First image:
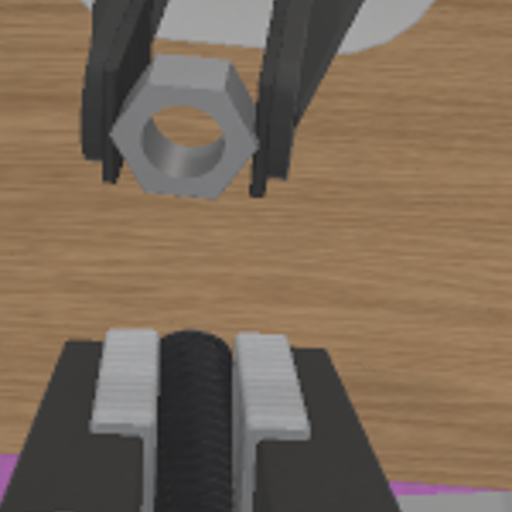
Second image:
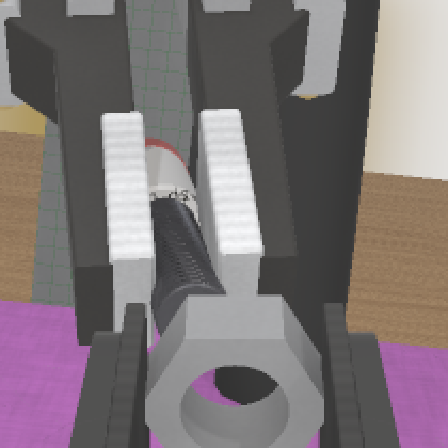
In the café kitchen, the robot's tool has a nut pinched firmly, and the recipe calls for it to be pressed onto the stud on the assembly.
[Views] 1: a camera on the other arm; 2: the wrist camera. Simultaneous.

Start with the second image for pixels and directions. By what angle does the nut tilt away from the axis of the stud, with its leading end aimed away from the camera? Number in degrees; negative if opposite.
-6.0
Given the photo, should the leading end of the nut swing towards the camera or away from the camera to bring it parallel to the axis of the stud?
away
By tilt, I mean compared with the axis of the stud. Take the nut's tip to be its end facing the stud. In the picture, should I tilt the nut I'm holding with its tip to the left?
Yes
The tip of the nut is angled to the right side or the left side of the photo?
It is angled to the right side.
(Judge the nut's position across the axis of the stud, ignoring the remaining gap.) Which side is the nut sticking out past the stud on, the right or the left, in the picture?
right
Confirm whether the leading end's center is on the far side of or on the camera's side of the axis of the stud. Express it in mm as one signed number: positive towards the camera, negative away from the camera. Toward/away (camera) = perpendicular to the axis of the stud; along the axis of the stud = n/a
6.8
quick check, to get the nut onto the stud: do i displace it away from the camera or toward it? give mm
away from the camera, 6.8 mm
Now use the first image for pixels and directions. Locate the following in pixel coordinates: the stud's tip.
[189, 357]
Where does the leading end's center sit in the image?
[182, 142]
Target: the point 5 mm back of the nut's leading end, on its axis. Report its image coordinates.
[187, 124]
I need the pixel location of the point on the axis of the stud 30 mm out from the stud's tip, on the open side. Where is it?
[184, 188]
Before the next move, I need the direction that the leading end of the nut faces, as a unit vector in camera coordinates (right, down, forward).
[-0.13, 0.72, -0.68]
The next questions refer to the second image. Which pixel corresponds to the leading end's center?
[234, 363]
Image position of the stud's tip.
[195, 320]
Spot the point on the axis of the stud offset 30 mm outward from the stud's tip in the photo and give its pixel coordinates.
[231, 428]
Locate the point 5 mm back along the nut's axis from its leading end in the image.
[234, 391]
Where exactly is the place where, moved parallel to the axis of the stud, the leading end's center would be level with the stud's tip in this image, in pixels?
[197, 264]
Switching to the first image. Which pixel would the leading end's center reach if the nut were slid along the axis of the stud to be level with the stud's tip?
[188, 311]
